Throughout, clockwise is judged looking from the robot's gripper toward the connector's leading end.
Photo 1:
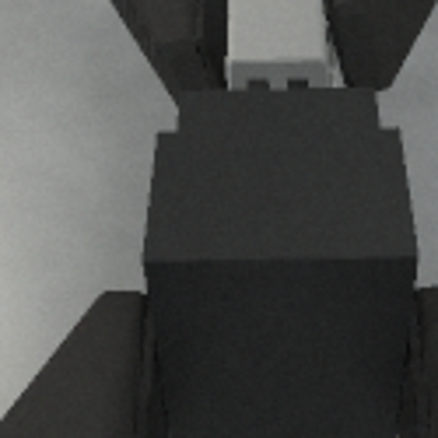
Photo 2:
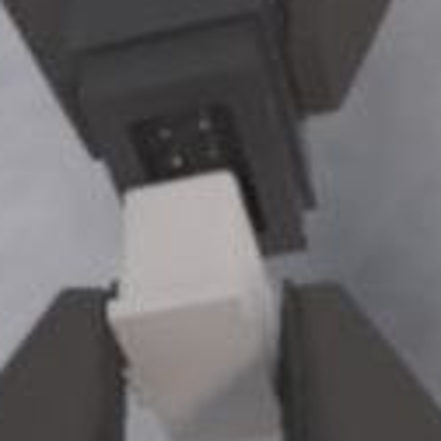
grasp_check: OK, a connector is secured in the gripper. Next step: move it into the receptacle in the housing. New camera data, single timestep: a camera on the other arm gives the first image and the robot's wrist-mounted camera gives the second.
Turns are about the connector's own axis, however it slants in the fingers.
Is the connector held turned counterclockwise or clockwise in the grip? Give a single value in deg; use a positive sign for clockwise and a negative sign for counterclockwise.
-13.8
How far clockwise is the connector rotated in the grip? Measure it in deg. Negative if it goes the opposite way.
-13.8
